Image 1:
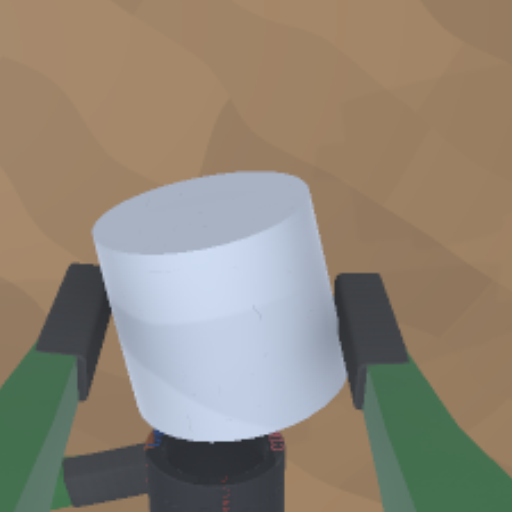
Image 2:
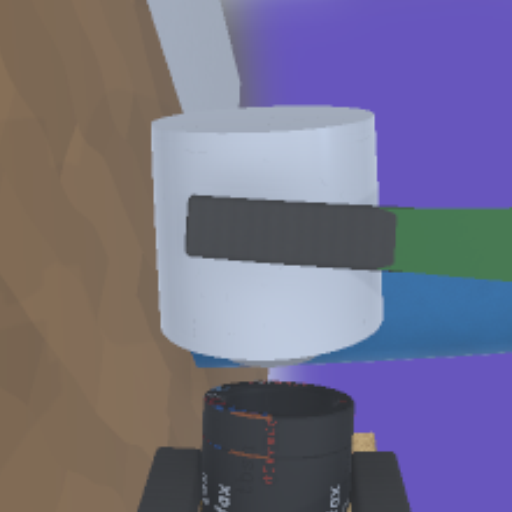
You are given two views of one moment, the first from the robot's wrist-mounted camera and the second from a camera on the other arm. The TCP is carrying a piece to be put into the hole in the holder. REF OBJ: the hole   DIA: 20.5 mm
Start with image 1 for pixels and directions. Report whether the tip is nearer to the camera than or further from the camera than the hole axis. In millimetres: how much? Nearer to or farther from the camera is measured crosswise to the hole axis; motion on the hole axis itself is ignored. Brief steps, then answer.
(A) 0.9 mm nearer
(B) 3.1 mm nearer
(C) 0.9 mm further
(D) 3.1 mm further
Image 1: tip at [248, 405], hole at [215, 444]
Image 2: tip at [273, 348], hole at [279, 397]
Let g be the gap along the axis, d the offset away from image 1's camera, and s the offset to the right in image 1
s ≈ 6.7 mm
In image 1 it looks 8.1 mm out along the axis: 0.79 g + 0.62 d - 0.01 s = 8.1
In image 2 it looks -1.6 mm across the axis (right is positive): -0.98 d + 0.22 s = -1.6
Solving: g = 7.9 mm, d = 3.1 mm
Final answer: D
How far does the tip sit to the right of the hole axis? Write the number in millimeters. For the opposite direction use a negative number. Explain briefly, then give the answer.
Tip at [248, 405], hole at [215, 444]
Gap along the axis ≈ 7.9 mm
Pushed straight in, it lands at [248, 435]
Its miss has a component of 33.7 px to the right
Scale that way ≈ 5.06 px/mm
Offset = 33.7 / 5.06 = 6.7 mm
Final answer: 6.7
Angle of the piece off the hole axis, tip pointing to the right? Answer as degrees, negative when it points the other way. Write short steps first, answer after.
Tip at [248, 405]
30 mm back along its center line: [216, 277]
If it were straight, that would be at [247, 277]
The difference has a component of 31.1 px to the left
At about 5.41 px/mm, that's 31.1 / 5.41 = 5.7 mm
Its tail end leans asin(5.7 / 30) = 11° that way, so its tip points to the right
Final answer: 11
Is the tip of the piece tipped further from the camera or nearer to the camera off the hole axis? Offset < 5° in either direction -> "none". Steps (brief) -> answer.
If it were straight, the piece would be seen about 55° from end-on
It's seen about 58° from end-on
Its tail end leans 58 - 55 = 3° further from the camera, so its tip points nearer to the camera
Final answer: none
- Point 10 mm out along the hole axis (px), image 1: [214, 406]
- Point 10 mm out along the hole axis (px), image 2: [281, 345]
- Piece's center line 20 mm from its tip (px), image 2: [268, 248]
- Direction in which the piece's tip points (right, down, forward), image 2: [0.04, 1.00, 0.03]
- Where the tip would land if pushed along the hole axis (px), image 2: [271, 388]
